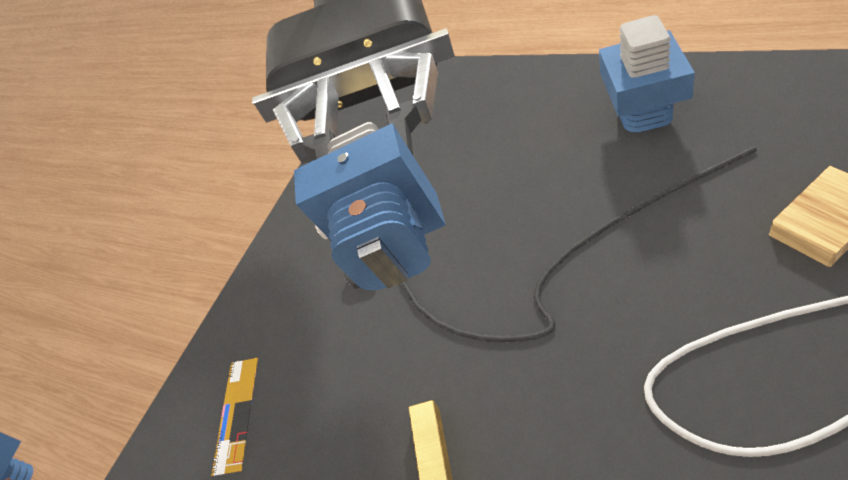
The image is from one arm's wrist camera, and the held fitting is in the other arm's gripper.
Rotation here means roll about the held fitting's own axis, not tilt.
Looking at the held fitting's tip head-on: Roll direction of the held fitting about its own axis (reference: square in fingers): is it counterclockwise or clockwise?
Counterclockwise
